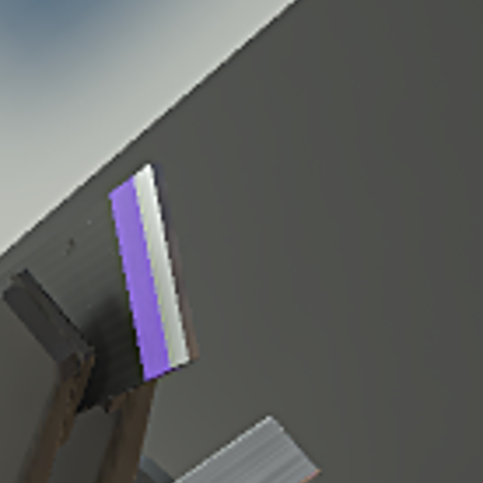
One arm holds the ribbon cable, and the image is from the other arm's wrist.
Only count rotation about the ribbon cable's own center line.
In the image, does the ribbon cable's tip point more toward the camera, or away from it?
Toward

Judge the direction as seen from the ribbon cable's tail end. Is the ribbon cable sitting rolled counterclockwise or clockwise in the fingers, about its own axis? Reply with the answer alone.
Counterclockwise

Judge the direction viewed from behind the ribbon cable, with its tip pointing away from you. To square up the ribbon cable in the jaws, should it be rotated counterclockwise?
No
